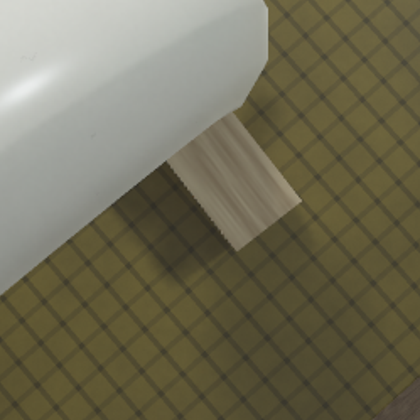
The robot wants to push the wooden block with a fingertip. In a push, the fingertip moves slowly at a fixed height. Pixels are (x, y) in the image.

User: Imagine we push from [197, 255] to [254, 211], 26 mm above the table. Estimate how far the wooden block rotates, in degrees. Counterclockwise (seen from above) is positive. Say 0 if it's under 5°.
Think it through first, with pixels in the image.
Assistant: In the image, it goes mostly right.
The center of mass is at [229, 178].
The push's line passes below the center of mass.
Pushing right, below the center of mass, turns it counterclockwise.
Answer: 37
